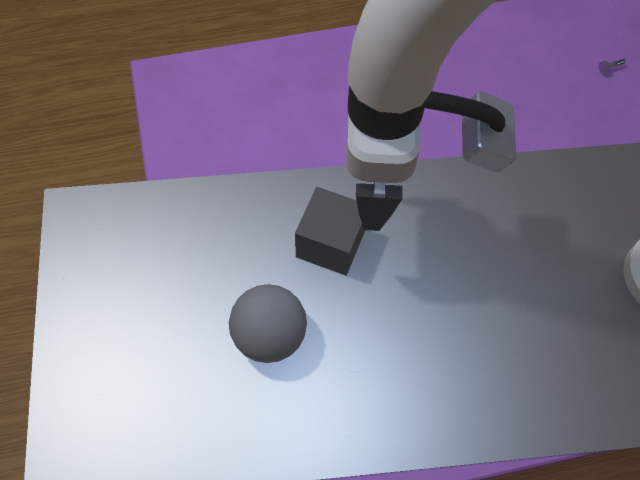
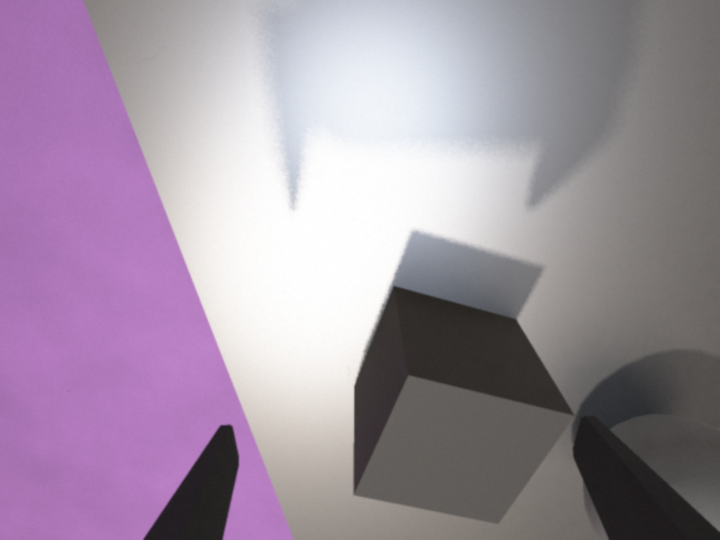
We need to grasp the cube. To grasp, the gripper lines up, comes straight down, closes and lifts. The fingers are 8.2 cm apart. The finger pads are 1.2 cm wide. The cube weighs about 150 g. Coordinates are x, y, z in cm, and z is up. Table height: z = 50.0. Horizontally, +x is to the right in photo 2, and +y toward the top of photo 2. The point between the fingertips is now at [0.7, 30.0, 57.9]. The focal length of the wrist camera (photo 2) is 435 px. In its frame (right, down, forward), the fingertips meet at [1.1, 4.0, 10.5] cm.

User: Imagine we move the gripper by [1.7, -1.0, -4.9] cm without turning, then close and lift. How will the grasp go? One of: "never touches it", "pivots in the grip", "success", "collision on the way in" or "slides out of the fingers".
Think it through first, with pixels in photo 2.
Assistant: Open fingertips: [322, 351] and [555, 345]
Their height above the table: 3.0 cm
Way in: clear.
The fingers overlap it by 2.5 cm from their tips.
Width at the pads: 5.6 cm
Once gripped, the pads press on it about 5° from head-on.
Weight: about 150 g
Center of mass: [443, 398], 2.5 cm horizontally from the middle of where it's gripped
The pads can hold that.
Answer: success

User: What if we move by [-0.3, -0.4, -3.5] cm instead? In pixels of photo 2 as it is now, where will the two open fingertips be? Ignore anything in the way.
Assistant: [256, 363] and [514, 356]

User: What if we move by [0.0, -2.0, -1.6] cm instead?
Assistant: [258, 446] and [536, 439]
